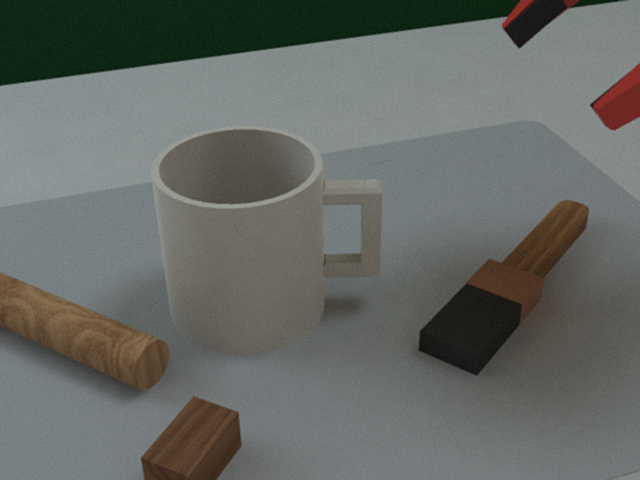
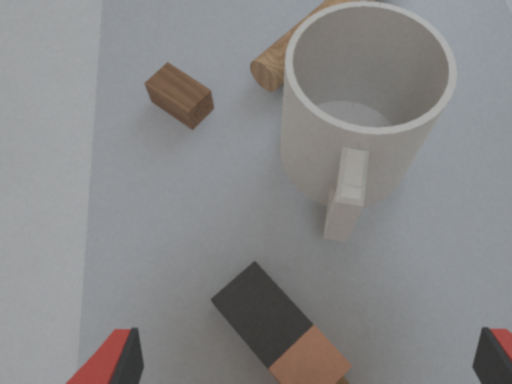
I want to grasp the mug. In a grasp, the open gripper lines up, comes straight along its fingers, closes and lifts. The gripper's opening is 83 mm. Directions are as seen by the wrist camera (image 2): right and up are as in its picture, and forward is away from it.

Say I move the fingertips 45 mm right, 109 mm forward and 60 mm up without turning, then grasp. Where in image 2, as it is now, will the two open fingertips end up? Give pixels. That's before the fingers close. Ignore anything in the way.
(289, 148) and (459, 146)

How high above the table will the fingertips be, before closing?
55 mm

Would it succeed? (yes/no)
yes
